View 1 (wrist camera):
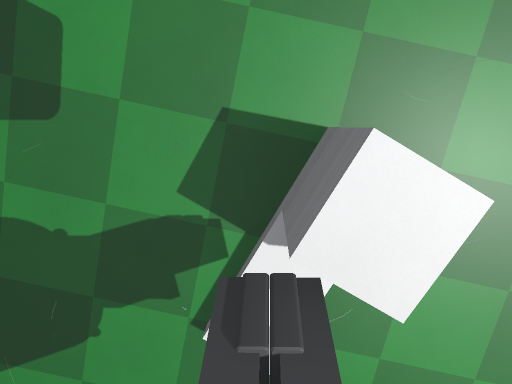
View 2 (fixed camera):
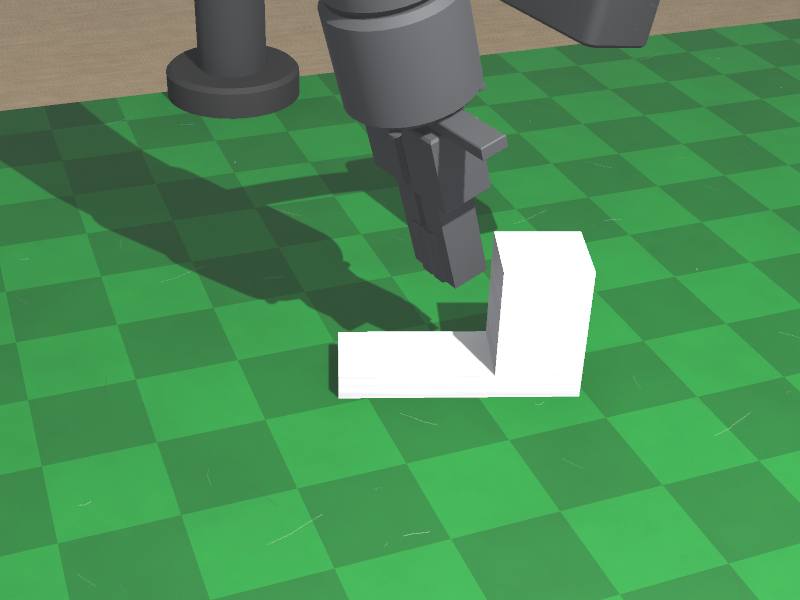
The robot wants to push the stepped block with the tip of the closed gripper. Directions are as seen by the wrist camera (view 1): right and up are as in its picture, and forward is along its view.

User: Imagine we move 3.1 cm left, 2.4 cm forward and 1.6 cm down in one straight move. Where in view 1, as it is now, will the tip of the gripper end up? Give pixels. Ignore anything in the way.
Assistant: [185, 319]

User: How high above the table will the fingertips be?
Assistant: 3.1 cm

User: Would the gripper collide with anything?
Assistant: No.

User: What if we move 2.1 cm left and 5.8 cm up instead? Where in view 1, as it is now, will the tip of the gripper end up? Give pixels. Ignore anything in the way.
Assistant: [201, 112]
